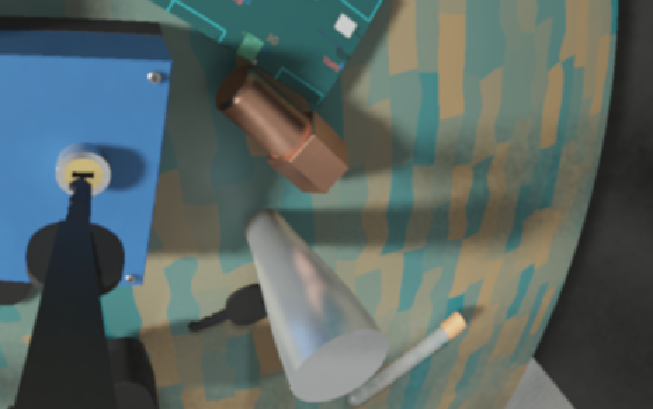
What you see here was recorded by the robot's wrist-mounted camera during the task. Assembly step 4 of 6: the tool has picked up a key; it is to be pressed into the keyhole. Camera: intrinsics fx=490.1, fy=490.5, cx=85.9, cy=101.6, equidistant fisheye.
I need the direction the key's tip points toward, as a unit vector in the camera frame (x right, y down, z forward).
[0.03, -0.46, 0.89]
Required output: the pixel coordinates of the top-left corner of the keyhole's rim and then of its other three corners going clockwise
(72, 171), (94, 172), (94, 178), (71, 177)
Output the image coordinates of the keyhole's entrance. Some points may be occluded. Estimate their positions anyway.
(83, 175)
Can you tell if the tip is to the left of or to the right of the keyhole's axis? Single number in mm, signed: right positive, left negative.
-1
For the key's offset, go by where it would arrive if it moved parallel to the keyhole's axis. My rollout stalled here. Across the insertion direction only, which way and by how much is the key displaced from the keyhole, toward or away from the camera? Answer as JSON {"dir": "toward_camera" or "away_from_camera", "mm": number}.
{"dir": "toward_camera", "mm": 3}
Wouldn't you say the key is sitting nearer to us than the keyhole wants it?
Yes
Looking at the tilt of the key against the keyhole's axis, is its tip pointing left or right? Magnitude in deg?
Right, 1 degree
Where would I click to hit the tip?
(80, 181)
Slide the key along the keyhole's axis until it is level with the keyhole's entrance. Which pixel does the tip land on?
(81, 168)
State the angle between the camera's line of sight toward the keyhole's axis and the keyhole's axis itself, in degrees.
34 degrees
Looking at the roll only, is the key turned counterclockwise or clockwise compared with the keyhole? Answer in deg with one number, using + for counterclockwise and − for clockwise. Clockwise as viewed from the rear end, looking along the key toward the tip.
-1
